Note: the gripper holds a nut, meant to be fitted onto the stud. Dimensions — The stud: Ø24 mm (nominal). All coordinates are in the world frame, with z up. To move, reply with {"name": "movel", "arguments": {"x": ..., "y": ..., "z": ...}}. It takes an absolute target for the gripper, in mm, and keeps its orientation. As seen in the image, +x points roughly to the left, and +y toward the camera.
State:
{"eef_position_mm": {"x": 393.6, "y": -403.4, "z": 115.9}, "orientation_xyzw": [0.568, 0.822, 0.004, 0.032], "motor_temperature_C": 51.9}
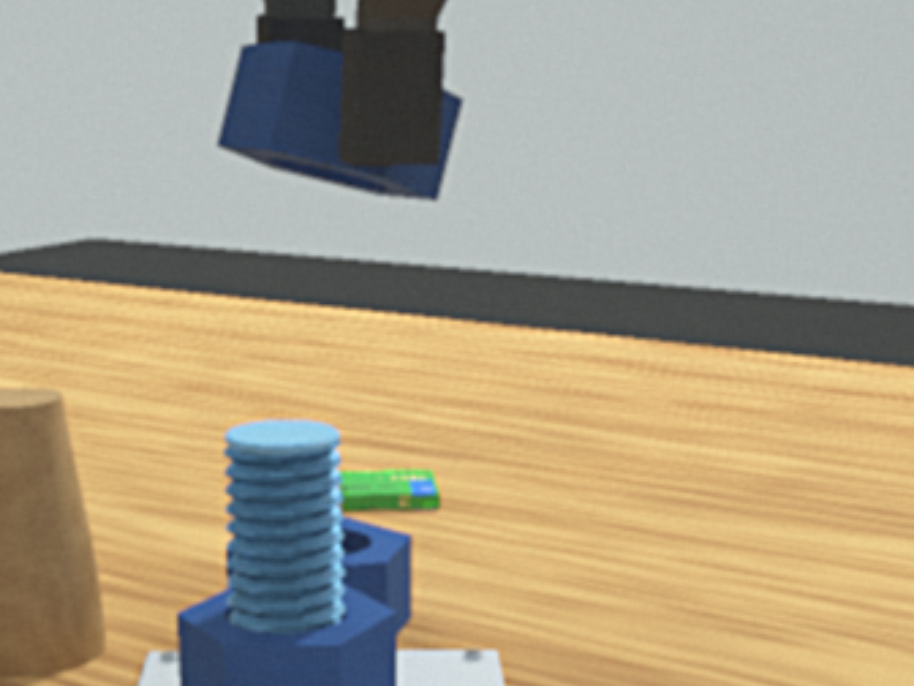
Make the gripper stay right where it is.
{"name": "movel", "arguments": {"x": 393.6, "y": -403.4, "z": 115.9}}
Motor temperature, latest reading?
51.9 C
